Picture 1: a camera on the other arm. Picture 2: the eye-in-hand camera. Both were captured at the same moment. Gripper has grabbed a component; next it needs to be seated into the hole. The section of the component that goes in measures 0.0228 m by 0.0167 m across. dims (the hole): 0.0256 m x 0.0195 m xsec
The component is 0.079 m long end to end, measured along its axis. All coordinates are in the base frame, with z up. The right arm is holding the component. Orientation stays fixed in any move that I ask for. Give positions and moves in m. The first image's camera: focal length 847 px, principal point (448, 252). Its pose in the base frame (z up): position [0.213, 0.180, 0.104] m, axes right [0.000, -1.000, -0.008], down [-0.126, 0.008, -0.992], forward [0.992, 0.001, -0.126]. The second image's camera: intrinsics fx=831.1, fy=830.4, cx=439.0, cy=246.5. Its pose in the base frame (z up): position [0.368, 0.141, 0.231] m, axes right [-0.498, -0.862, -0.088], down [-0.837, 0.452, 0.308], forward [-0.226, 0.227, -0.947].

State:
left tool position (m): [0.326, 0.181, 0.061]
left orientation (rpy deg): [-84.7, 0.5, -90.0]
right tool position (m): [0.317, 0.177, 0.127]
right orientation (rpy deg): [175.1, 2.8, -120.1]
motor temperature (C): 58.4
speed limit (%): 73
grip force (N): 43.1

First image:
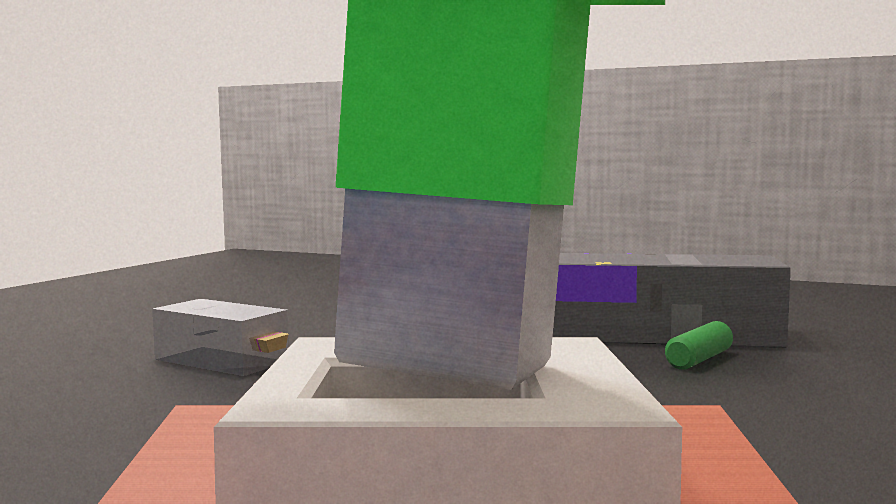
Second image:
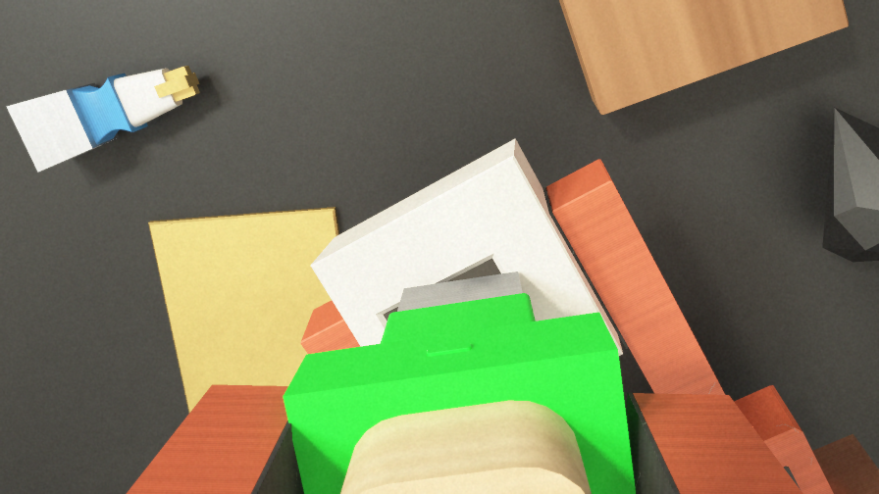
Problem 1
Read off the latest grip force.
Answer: 43.1 N
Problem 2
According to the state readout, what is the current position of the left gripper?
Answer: [0.326, 0.181, 0.061]
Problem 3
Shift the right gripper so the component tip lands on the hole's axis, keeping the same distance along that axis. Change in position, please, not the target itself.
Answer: [-0.002, 0.003, 0.000]
